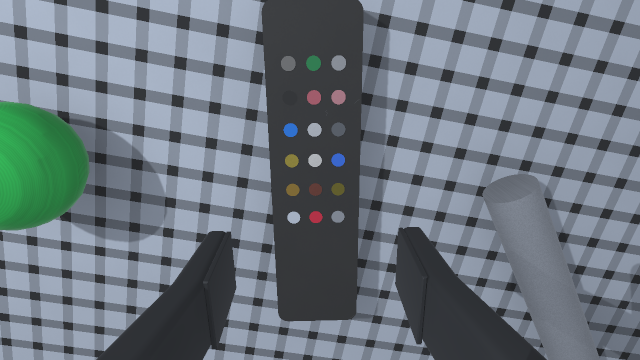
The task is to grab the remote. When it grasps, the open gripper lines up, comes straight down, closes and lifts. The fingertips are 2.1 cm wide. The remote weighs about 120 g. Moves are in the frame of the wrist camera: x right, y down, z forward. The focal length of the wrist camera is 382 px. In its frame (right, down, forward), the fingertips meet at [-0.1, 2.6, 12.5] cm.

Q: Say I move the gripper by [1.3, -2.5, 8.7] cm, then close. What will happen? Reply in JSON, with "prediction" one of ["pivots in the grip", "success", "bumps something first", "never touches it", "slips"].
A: {"prediction": "bumps something first"}

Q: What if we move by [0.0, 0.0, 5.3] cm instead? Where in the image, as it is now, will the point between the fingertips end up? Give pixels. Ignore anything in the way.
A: [316, 234]

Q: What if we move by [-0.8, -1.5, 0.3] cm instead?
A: [291, 210]
